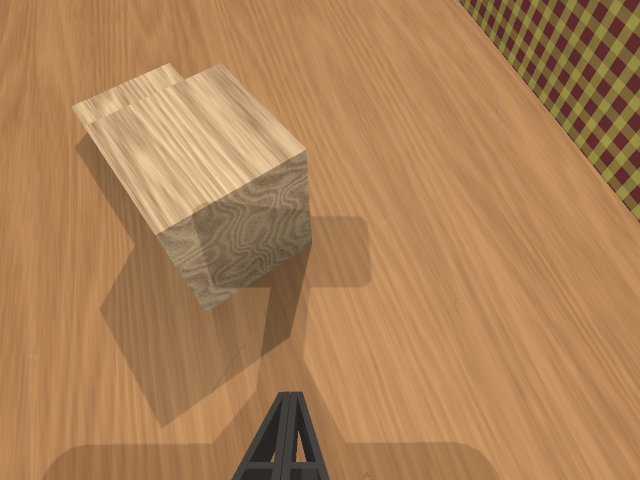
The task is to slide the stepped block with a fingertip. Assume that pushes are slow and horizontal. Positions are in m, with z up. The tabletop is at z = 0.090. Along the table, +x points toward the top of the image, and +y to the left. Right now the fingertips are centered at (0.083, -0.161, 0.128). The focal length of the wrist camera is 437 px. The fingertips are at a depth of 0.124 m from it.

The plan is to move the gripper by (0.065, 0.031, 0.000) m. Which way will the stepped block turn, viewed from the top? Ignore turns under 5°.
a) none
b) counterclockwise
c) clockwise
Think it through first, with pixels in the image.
The push goes from (291, 408) to (212, 217).
In the image, it goes mostly up.
The center of mass is at (195, 174). Projected to the push's height, it's at (186, 152).
The push's line passes through the center of mass.
Pushing up, through the center of mass, slides it with almost no turn.
Answer: a

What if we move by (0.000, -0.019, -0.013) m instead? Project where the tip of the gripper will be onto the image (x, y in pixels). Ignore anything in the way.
(357, 415)

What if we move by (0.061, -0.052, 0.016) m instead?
(456, 200)
